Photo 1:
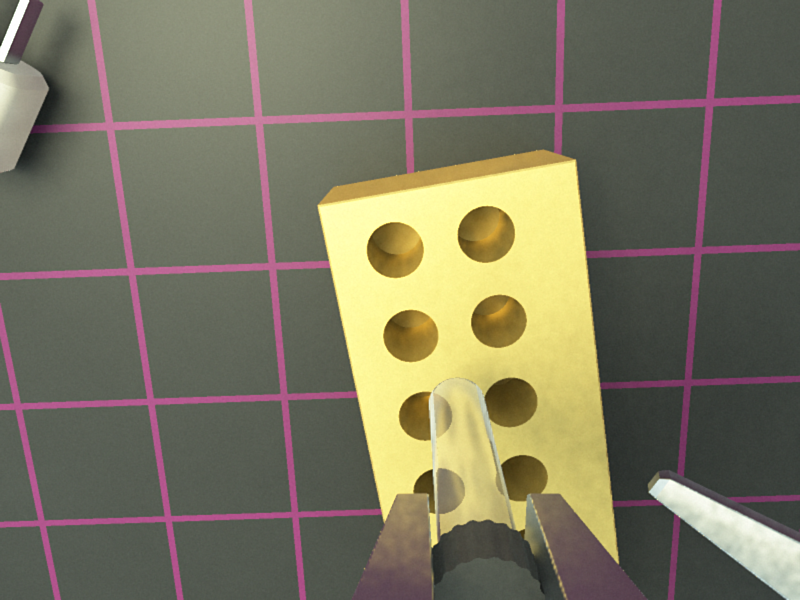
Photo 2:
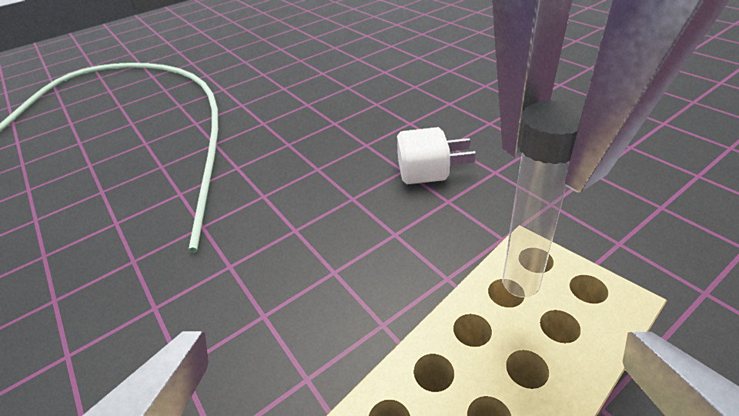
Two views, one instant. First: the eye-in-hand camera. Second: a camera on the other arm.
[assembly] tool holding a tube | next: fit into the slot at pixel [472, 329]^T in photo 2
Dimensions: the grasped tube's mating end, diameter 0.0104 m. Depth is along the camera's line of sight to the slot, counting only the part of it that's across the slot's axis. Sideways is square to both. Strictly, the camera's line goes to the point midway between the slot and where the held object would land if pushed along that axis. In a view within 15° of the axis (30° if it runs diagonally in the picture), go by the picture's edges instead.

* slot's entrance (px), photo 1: (425, 416)
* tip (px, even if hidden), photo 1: (456, 401)
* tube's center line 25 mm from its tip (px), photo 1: (467, 470)
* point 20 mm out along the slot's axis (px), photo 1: (428, 461)
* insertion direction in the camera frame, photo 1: [0.00, -0.27, 0.96]
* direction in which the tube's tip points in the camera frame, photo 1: [0.01, -0.28, 0.96]
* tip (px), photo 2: (520, 283)
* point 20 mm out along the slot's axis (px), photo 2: (477, 290)
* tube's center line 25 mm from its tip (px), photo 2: (533, 220)
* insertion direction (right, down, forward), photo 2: [0.09, 0.74, 0.67]
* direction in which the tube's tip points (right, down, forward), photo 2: [0.10, 0.74, 0.67]
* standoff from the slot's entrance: 19 mm
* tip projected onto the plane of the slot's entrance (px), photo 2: (512, 320)
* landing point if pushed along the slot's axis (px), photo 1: (450, 365)

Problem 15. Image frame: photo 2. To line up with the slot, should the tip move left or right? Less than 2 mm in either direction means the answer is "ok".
left

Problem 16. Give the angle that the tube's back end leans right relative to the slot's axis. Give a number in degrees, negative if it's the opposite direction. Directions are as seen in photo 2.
-1

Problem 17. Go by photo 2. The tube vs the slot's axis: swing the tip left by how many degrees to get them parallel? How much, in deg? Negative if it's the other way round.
1

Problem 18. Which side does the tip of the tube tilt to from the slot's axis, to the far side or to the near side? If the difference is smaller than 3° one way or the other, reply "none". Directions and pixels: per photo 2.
none

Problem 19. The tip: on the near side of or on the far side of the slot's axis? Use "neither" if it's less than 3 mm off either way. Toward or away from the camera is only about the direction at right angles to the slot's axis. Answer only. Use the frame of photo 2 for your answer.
far side

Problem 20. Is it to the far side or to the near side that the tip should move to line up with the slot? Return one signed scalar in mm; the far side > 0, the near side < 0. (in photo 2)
-7

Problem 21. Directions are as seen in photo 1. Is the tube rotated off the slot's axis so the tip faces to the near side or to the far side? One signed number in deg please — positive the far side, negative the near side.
-1
